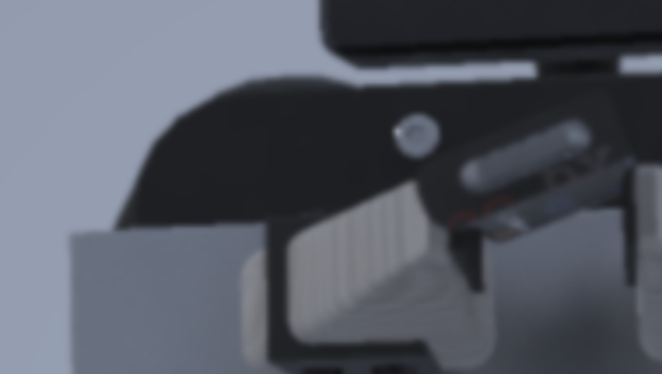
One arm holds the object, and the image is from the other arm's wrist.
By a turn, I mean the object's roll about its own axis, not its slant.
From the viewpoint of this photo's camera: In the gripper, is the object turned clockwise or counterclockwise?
Counterclockwise
